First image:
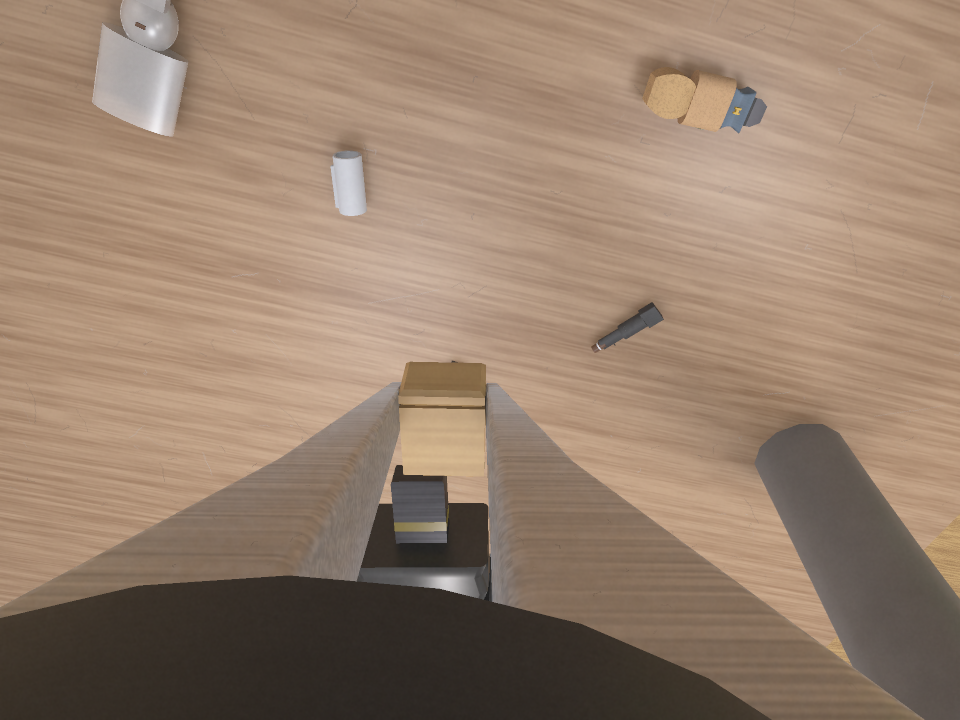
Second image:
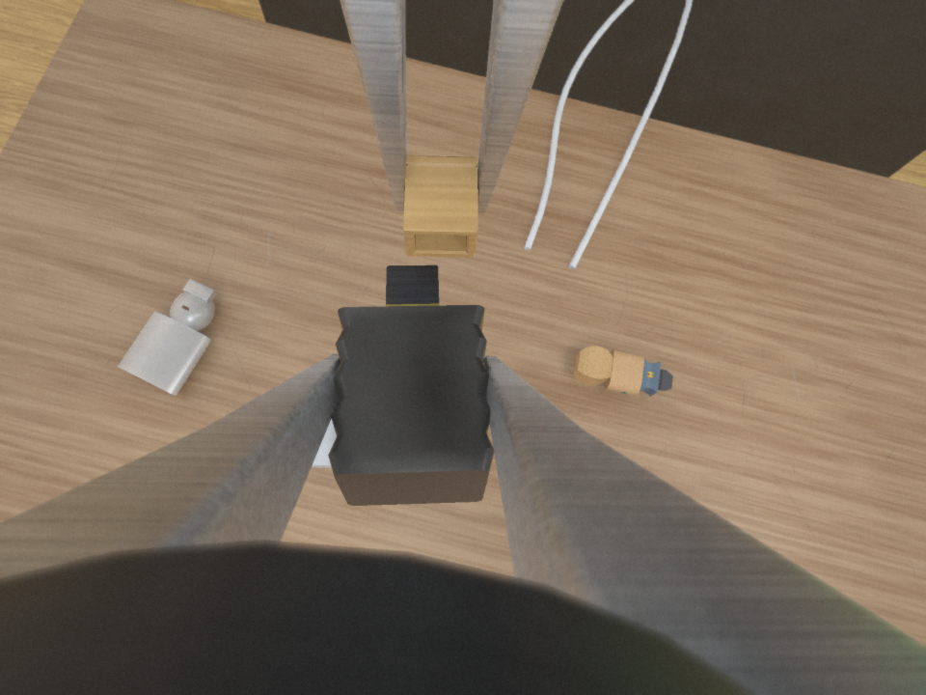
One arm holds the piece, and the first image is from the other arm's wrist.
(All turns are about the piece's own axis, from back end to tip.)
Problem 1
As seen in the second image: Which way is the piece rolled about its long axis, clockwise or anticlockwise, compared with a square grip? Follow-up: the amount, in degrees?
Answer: 0 degrees
